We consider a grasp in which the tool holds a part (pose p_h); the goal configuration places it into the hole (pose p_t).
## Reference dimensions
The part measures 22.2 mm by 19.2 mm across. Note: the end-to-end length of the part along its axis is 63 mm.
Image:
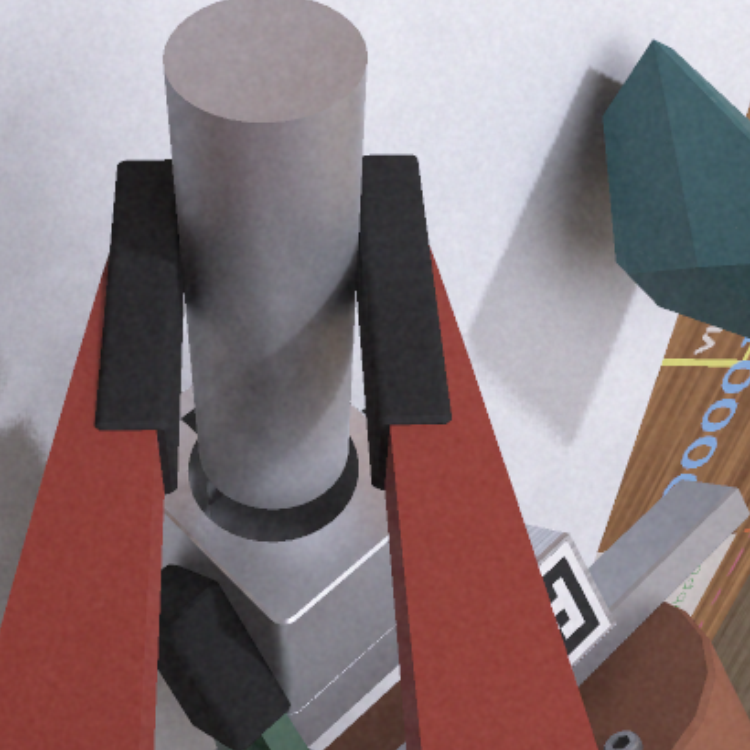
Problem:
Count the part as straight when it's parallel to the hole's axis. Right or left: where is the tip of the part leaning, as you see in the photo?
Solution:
left
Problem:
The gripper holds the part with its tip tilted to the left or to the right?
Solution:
The tip is tilted to the left.
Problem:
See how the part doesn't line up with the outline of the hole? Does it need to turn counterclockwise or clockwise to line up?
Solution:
counterclockwise
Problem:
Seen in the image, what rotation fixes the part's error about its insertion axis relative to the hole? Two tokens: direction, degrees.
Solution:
anticlockwise 41
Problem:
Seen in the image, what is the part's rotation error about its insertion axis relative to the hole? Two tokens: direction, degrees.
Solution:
clockwise 41
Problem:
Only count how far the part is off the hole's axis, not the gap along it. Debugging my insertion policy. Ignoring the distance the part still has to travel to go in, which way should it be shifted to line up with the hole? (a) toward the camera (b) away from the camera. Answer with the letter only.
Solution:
a
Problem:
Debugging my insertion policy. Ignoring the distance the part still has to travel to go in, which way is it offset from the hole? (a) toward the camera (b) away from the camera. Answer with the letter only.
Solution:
b
